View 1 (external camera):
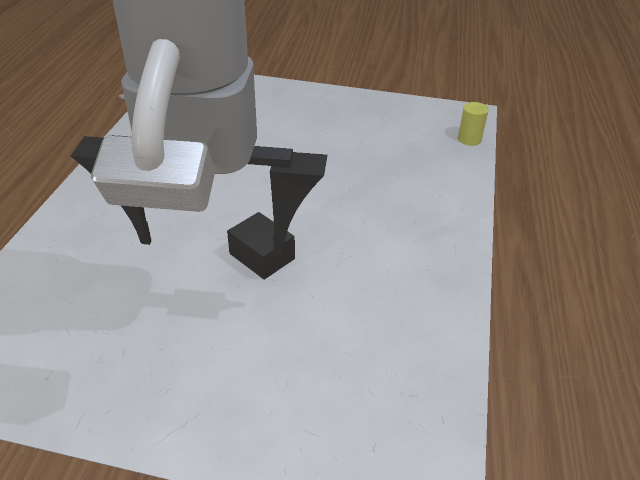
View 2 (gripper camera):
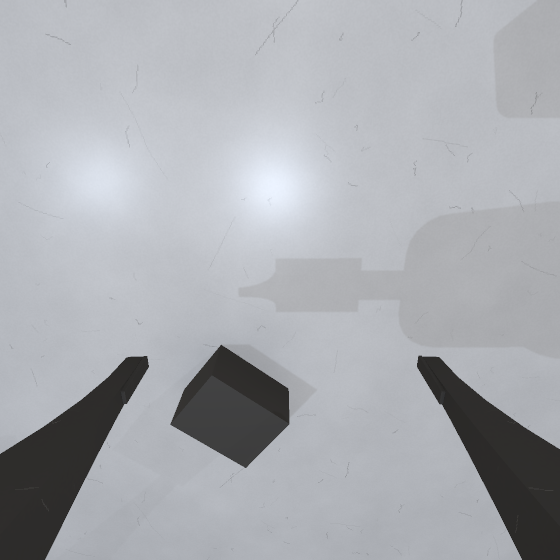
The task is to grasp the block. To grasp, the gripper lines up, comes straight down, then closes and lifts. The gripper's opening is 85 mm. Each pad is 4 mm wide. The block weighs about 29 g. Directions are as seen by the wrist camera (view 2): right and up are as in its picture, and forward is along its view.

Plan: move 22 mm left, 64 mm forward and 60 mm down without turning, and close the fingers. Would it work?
No
